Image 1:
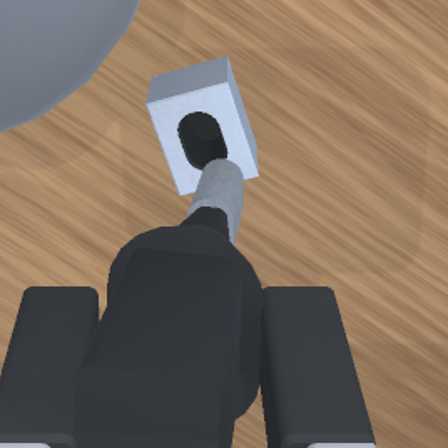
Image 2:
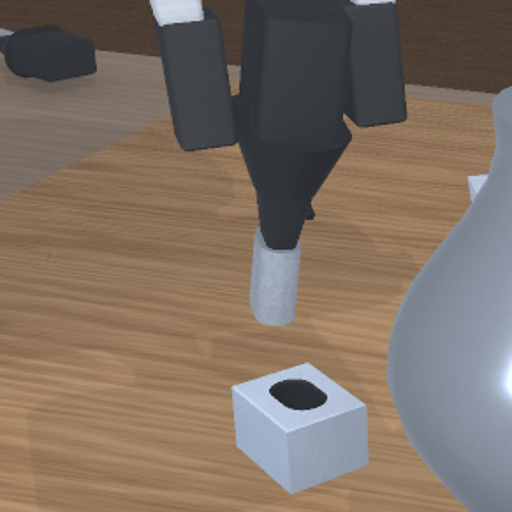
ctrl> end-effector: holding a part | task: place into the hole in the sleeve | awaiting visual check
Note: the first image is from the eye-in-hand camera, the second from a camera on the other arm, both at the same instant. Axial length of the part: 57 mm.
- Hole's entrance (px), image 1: (202,141)
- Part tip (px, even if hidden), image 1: (222,189)
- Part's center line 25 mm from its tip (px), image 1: (199,274)
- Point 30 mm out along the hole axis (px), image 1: (196,235)
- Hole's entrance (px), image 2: (298,394)
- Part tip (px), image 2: (271,310)
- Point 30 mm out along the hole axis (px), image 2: (288,249)
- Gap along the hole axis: 18.9 mm
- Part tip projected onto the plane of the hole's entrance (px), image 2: (278,400)
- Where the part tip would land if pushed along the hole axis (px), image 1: (223,136)
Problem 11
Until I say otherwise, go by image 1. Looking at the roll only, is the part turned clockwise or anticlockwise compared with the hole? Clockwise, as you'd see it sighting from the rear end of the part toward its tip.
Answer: Clockwise
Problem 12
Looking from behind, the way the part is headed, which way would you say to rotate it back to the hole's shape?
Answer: Counterclockwise.
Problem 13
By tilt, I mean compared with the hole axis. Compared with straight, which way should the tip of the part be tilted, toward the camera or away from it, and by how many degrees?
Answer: Toward the camera, 5.0°
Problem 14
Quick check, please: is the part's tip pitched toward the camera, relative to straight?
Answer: No
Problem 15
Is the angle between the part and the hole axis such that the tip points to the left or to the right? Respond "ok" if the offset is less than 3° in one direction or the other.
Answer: Right
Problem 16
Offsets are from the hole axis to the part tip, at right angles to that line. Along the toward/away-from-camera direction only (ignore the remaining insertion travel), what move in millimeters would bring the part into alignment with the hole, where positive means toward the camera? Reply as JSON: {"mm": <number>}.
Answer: {"mm": -1.4}
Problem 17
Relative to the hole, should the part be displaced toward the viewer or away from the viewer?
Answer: Away from the viewer
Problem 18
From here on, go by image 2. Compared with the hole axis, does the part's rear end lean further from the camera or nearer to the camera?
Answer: Nearer
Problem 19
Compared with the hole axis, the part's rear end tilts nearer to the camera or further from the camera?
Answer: Nearer
